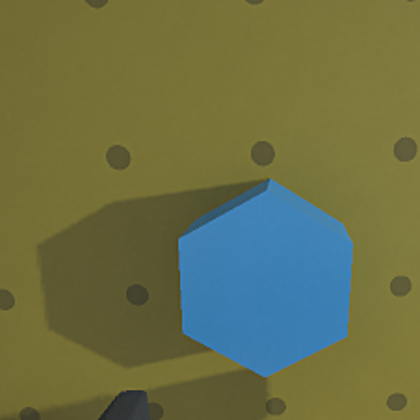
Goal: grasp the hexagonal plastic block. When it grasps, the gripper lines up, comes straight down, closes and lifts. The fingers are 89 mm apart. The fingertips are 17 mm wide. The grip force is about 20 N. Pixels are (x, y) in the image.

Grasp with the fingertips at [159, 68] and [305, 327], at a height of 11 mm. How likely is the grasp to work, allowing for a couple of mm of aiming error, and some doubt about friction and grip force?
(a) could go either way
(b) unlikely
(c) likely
a
